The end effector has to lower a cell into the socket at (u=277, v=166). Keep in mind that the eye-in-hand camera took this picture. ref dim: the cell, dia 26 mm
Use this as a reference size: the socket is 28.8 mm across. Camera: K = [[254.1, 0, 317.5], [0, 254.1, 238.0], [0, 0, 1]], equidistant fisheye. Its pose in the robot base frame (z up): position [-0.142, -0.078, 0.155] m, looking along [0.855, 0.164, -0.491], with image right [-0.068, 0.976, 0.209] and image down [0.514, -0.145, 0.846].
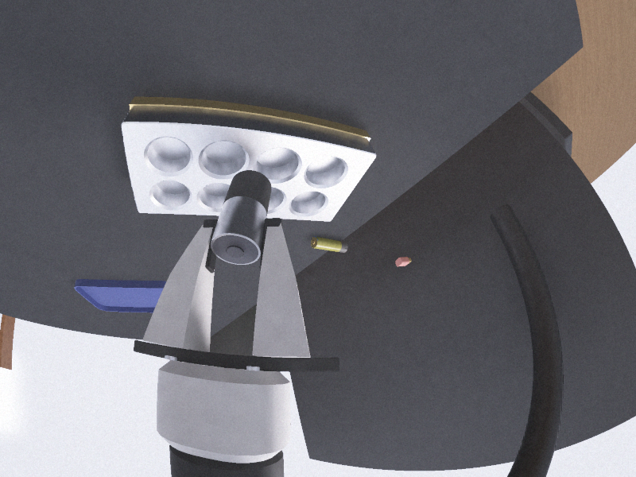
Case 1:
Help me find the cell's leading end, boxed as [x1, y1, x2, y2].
[231, 169, 271, 201]

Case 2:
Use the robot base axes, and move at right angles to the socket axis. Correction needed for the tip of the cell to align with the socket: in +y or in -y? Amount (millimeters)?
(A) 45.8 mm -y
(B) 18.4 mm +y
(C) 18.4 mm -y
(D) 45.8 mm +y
B

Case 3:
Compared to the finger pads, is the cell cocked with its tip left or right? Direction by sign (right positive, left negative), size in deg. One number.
0

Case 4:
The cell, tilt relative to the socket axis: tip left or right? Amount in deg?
12° right

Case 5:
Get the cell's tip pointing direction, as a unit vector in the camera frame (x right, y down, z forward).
[-0.02, -0.77, 0.64]

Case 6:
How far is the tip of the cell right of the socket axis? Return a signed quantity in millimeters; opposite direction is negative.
-18.4

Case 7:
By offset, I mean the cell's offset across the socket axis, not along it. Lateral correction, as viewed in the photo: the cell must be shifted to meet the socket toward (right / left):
Right

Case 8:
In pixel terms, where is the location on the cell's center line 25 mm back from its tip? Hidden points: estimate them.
(243, 214)

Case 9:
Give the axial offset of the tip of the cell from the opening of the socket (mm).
14.3

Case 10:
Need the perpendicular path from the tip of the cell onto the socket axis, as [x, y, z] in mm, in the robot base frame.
[-0.8, 18.4, 0.0]

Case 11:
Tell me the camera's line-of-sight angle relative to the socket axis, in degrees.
43

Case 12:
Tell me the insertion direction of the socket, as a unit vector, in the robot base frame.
[0.00, 0.00, -1.00]

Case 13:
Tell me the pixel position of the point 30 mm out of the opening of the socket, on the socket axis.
(283, 200)

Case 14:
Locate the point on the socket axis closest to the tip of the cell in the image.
(280, 181)

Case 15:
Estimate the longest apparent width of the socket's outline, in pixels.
43

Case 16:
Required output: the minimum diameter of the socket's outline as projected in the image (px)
31

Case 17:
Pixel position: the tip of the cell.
(251, 186)

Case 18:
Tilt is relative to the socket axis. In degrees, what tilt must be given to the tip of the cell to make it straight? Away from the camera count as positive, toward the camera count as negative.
-9°

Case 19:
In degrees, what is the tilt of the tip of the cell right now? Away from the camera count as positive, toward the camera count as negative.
+9°

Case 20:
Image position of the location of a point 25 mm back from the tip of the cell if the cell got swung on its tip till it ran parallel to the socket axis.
(253, 218)
